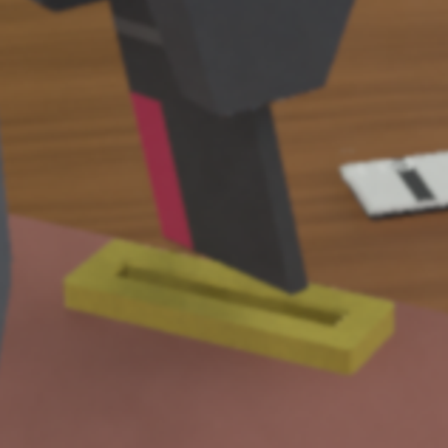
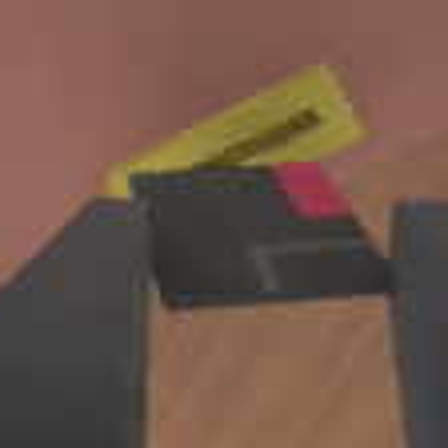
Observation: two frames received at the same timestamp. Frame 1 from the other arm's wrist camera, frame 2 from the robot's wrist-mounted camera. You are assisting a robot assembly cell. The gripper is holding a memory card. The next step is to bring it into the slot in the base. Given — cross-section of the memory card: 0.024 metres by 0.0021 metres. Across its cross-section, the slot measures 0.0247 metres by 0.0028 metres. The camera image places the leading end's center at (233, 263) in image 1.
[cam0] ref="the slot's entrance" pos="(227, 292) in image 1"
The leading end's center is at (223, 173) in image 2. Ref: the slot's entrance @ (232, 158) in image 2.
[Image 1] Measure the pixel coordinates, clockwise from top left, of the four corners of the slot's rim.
(112, 273), (126, 261), (345, 311), (332, 324)

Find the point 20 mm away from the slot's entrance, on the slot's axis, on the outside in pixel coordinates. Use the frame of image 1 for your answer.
(221, 109)

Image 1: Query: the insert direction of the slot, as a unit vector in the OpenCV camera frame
[0.01, 0.91, 0.42]

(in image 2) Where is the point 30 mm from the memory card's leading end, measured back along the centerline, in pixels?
(277, 285)

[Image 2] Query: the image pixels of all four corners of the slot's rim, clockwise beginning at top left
(143, 191), (314, 107), (324, 125), (153, 207)

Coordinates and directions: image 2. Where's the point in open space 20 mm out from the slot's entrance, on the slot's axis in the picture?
(236, 241)

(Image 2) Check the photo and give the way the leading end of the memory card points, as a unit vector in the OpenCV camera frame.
[-0.12, -0.41, 0.91]

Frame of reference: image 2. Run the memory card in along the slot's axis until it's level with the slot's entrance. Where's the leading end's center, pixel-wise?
(222, 159)

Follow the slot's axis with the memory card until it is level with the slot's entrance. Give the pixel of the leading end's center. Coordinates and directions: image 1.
(234, 296)

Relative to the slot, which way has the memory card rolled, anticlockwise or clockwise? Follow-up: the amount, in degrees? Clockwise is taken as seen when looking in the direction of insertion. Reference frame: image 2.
Clockwise, 29°

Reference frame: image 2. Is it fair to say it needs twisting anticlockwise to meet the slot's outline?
Yes

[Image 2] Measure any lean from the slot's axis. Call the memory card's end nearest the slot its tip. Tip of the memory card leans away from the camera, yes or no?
Yes

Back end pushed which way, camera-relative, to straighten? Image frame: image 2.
Away from the camera.
